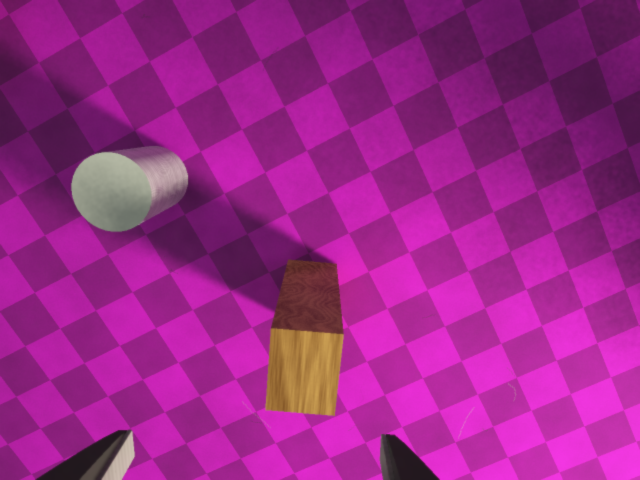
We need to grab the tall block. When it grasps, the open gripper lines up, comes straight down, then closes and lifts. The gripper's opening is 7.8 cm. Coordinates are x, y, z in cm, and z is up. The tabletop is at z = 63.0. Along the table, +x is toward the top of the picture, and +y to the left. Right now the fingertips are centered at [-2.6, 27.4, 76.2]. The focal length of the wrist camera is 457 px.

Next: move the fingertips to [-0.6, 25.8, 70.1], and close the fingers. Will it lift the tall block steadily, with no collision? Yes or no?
Yes
